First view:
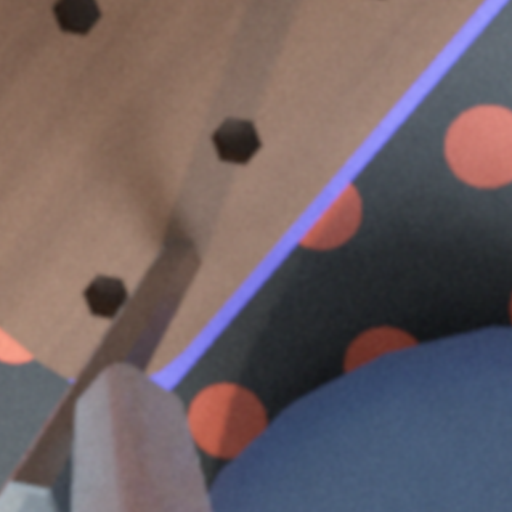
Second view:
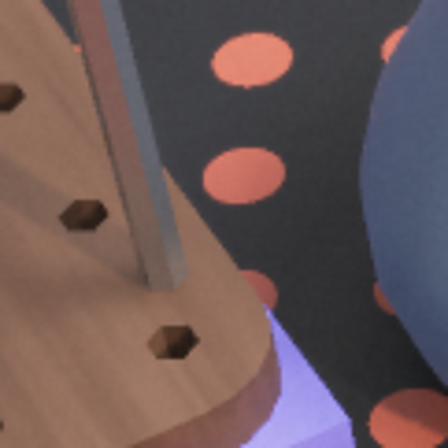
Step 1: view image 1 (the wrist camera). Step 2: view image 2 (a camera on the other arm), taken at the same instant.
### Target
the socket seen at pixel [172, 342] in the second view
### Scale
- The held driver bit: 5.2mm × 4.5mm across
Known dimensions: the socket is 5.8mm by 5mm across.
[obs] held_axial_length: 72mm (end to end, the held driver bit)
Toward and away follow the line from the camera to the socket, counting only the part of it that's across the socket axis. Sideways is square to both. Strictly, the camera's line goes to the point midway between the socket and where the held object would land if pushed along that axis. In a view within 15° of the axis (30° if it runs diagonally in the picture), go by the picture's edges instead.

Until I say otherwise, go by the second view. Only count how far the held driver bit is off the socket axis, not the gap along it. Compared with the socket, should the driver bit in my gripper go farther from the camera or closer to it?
It should go closer to the camera.
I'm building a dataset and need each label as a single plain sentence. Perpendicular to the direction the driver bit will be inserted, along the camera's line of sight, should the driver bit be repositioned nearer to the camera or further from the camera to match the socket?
It should be repositioned nearer to the camera.
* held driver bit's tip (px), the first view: [179, 257]
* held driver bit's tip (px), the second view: [166, 278]
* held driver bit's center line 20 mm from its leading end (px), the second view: [128, 136]
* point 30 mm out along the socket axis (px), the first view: [49, 383]
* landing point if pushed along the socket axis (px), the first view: [180, 257]
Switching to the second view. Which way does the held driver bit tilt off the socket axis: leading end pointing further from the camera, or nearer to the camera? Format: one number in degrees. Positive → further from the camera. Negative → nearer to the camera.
0
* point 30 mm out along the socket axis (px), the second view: [117, 123]
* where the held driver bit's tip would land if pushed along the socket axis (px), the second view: [166, 279]
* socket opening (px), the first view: [106, 297]
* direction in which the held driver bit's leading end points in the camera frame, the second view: [0.06, 0.60, 0.80]
